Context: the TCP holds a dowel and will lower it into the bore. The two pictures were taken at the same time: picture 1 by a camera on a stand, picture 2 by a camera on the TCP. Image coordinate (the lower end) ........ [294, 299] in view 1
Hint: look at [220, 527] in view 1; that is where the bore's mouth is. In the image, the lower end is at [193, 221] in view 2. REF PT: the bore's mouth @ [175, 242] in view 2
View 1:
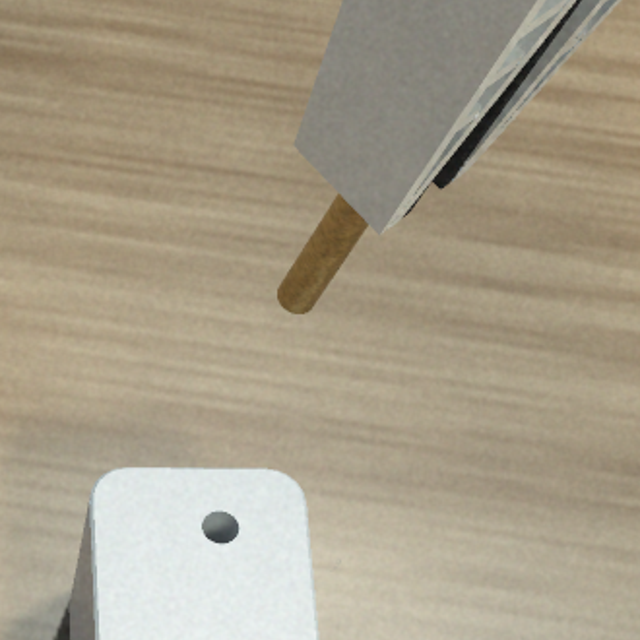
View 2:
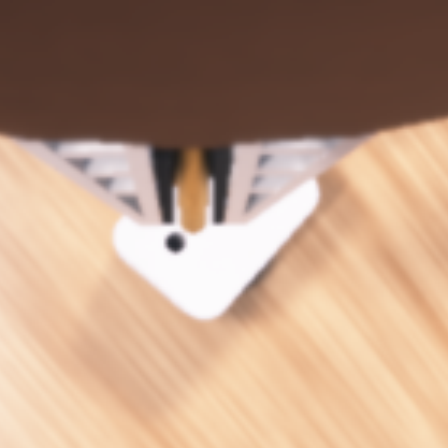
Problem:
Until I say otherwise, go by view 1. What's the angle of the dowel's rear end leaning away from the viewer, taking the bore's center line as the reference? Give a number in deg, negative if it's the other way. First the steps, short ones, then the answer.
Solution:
If it were straight, the dowel would be seen about 37° from end-on
It's seen about 37° from end-on
Its rear end leans 37 - 37 = 0°
Answer: 0

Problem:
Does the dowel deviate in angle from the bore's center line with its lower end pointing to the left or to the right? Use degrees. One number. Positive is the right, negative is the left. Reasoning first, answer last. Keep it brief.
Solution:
Lower end at [294, 299]
20 mm back along its center line: [345, 222]
If it were straight, that would be at [322, 211]
The difference has a component of 24.8 px to the right
At about 7.4 px/mm, that's 24.8 / 7.4 = 3.4 mm
Its rear end leans asin(3.4 / 20) = 10° that way, so its lower end points to the left
Answer: -10
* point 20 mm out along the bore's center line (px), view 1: [239, 468]
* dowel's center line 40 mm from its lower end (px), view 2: [192, 164]
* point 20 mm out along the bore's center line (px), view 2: [179, 238]
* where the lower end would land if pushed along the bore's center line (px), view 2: [177, 240]
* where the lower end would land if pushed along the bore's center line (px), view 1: [220, 530]

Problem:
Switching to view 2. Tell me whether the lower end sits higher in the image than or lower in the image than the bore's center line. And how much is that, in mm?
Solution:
higher, 0.4 mm
